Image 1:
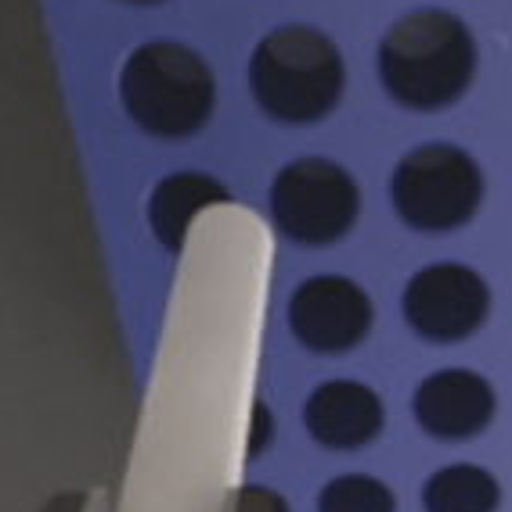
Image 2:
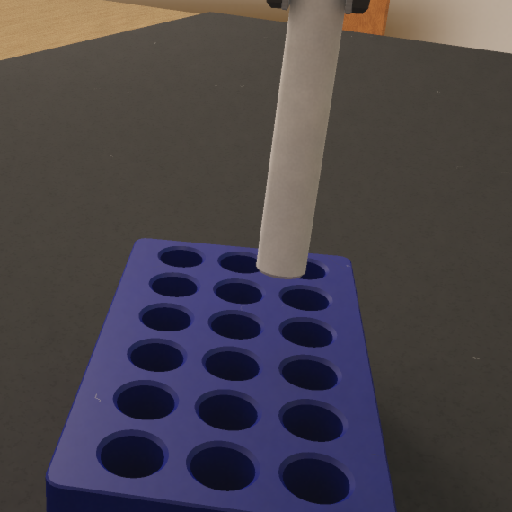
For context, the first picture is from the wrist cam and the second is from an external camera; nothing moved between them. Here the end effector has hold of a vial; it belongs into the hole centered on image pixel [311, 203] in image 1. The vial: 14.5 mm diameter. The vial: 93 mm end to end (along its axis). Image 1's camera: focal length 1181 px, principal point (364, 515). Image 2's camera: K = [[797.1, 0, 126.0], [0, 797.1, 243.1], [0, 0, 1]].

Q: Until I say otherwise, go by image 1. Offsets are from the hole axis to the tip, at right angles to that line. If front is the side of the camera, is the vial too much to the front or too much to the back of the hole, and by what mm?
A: Too much to the front, 5.0 mm.

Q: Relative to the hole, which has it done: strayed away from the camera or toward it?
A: toward

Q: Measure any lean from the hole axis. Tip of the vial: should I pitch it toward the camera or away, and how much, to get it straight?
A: Away, 8°

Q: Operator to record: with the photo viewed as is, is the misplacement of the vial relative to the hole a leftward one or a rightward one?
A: Leftward

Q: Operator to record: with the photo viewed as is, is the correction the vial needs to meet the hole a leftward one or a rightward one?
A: Rightward

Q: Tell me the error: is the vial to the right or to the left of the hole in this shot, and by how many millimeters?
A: To the left, 13.7 millimeters
